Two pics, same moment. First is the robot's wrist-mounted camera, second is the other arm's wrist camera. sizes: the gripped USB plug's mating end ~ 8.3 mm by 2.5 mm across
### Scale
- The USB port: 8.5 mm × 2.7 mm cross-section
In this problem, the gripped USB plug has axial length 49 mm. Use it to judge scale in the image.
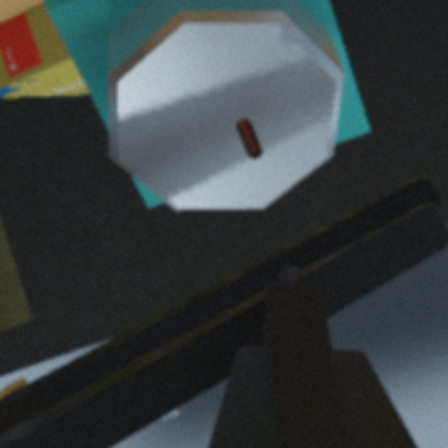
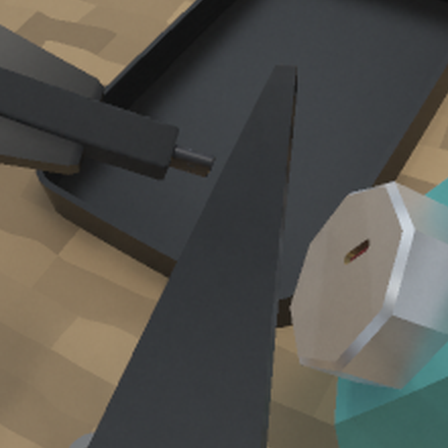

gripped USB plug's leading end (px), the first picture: [288, 289]
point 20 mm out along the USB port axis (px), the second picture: [266, 213]
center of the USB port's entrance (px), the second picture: [356, 252]
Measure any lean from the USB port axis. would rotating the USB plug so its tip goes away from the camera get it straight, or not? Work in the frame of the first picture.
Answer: no
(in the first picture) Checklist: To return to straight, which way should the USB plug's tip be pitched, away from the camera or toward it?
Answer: The tip should be pitched 13.3° toward the camera.
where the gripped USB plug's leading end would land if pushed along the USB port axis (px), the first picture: [261, 157]
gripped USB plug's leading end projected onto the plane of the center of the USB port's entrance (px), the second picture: [370, 239]
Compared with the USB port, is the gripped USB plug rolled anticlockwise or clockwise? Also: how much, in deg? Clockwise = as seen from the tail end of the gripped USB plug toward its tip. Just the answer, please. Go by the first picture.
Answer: 22.5° clockwise
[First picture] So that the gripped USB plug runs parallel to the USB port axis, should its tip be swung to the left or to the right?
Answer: left
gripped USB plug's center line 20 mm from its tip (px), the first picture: [297, 362]
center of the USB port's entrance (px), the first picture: [249, 139]
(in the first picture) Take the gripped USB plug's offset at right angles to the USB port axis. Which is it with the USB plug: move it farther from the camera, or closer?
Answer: Move it closer to the camera, 4.2 mm.
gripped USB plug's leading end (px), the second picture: [210, 167]
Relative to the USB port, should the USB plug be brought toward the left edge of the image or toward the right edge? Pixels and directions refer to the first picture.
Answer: It should be brought toward the left edge.
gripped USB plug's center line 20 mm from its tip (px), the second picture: [98, 131]
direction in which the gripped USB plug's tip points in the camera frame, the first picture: [0.00, -0.47, 0.88]
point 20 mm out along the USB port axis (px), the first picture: [263, 211]
